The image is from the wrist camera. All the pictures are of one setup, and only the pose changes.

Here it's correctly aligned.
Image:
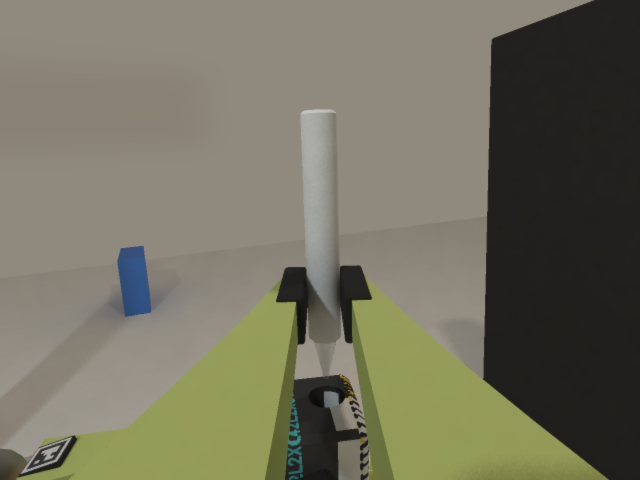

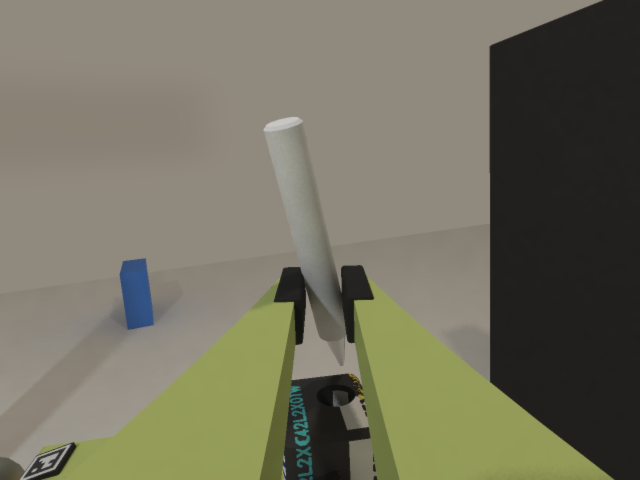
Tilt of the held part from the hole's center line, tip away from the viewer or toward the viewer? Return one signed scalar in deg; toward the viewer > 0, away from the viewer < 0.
-16
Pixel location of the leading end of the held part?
(341, 364)
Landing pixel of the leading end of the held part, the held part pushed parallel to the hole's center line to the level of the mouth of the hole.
(342, 374)

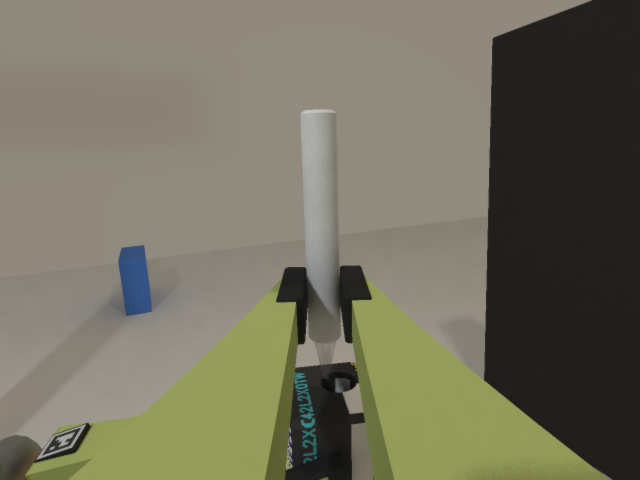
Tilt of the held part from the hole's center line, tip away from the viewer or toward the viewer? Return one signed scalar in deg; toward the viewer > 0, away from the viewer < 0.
0
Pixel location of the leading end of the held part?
(326, 377)
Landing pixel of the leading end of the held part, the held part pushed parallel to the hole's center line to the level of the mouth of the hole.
(326, 387)

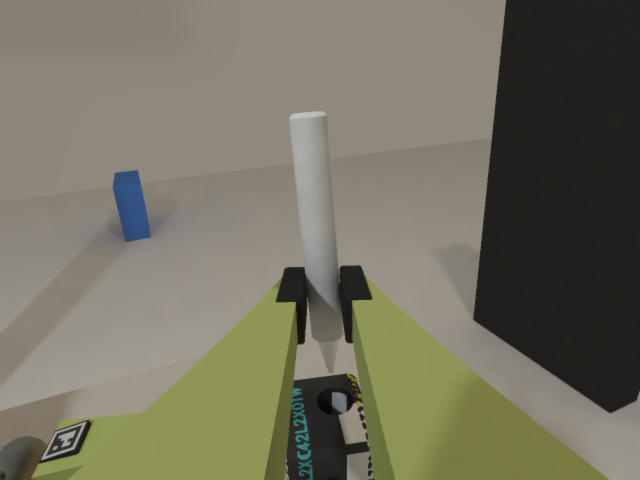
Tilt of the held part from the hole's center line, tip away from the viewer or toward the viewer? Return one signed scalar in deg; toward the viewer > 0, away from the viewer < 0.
4
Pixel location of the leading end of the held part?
(331, 372)
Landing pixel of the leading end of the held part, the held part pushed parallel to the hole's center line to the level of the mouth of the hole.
(331, 391)

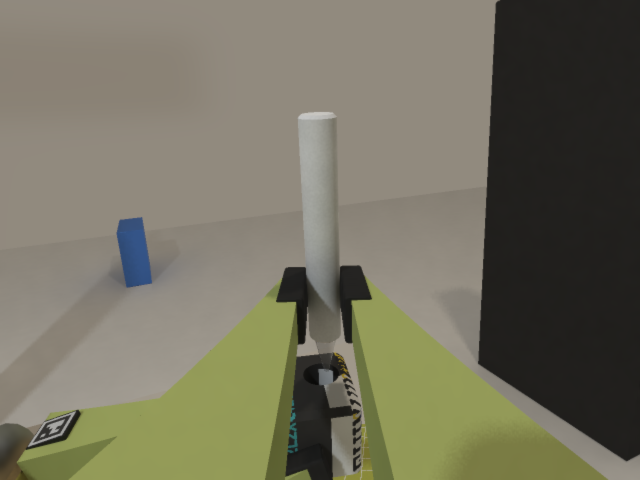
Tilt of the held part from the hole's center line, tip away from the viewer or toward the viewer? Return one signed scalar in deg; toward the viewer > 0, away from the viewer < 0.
-5
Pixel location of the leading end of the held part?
(326, 370)
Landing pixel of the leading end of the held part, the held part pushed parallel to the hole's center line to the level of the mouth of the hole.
(326, 373)

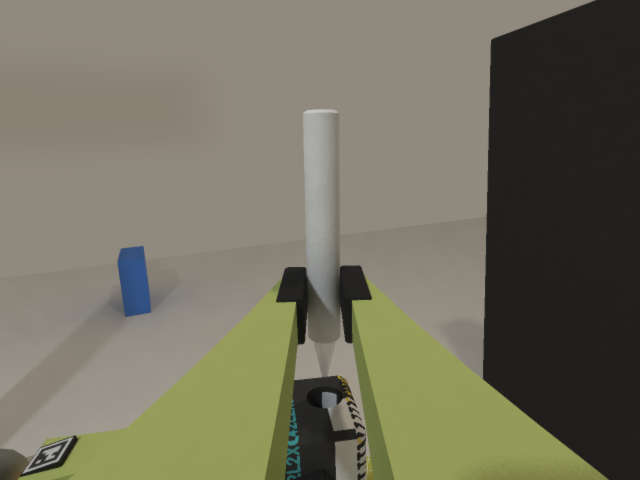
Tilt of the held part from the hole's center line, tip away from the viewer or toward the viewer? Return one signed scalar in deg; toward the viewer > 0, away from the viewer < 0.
0
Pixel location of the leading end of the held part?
(324, 377)
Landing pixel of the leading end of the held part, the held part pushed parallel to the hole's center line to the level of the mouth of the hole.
(325, 399)

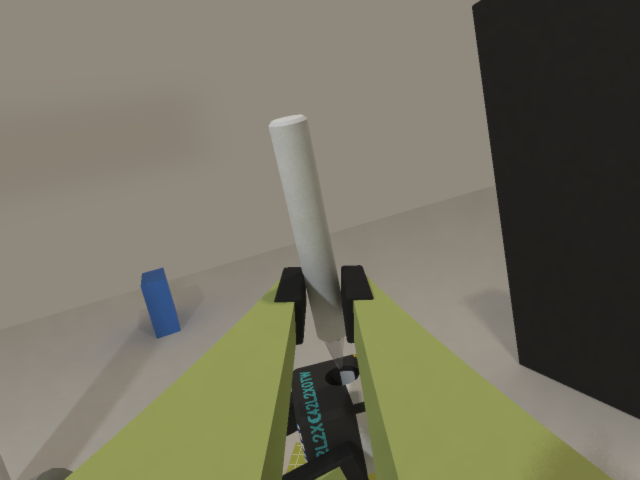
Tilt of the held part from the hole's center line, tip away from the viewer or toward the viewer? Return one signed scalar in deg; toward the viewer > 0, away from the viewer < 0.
-11
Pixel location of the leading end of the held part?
(339, 367)
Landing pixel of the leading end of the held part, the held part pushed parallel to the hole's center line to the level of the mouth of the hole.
(342, 379)

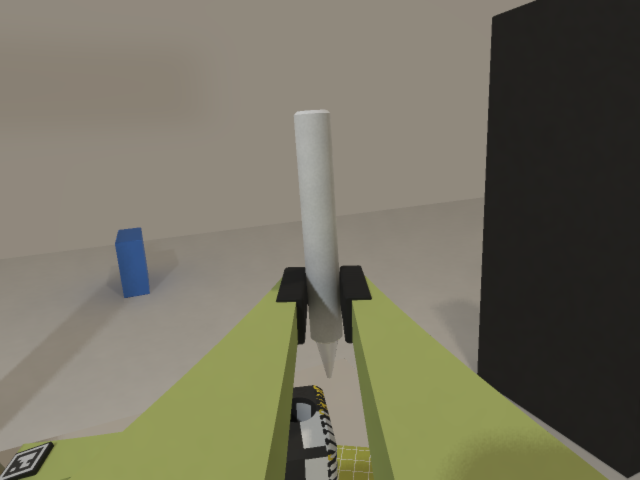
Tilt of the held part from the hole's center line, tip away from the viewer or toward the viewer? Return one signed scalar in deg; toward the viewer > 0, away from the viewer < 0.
2
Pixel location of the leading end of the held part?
(329, 377)
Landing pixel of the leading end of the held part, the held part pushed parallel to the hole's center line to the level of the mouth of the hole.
(330, 403)
